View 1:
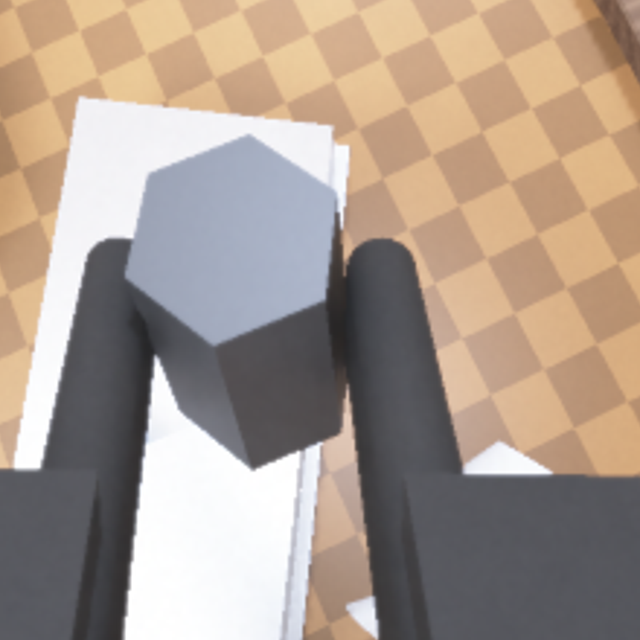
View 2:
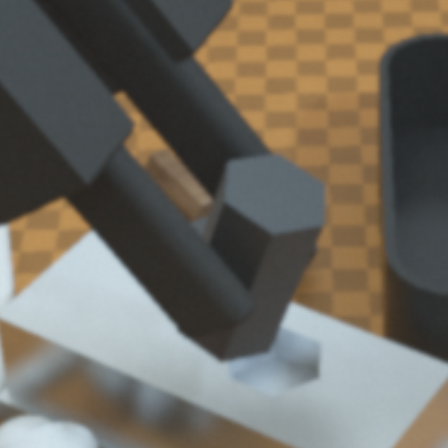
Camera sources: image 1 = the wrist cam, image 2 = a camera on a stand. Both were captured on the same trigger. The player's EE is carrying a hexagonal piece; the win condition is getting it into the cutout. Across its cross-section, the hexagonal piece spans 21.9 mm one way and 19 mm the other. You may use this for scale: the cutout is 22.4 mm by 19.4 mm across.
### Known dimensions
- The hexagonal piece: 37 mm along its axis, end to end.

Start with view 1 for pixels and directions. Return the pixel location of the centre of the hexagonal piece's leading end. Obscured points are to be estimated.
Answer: (265, 375)
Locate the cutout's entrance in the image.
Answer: (161, 356)
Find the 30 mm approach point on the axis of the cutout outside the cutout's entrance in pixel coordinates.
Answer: (123, 345)
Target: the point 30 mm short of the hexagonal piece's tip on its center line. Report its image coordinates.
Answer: (239, 265)
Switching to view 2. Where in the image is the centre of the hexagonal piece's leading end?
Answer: (225, 321)
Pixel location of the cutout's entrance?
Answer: (274, 359)
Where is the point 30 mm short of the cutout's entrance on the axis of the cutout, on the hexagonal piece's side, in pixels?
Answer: (270, 249)
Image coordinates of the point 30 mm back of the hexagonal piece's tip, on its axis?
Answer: (265, 218)
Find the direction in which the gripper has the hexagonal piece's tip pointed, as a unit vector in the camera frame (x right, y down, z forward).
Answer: [-0.25, 0.70, 0.67]
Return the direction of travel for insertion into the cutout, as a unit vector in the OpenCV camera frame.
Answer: [0.05, 0.80, 0.59]
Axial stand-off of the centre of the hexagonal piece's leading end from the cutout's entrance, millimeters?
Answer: 22.4 mm
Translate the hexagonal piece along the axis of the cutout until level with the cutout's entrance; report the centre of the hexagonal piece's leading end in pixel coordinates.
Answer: (230, 403)
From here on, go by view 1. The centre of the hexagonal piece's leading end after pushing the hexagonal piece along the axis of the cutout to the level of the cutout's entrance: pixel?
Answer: (277, 379)
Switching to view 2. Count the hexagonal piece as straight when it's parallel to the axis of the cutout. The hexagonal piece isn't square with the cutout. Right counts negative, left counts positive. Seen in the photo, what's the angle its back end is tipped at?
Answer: -17°
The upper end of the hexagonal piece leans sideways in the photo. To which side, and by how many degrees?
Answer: Right, 17°
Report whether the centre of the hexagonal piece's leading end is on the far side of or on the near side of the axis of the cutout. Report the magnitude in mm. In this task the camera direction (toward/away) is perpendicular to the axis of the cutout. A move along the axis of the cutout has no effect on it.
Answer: Near side, 12.6 mm
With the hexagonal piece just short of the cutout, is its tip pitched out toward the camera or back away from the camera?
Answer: Back away from the camera
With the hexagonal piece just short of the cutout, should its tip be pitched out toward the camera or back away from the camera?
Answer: Out toward the camera
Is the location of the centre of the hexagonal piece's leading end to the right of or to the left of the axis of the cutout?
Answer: Left
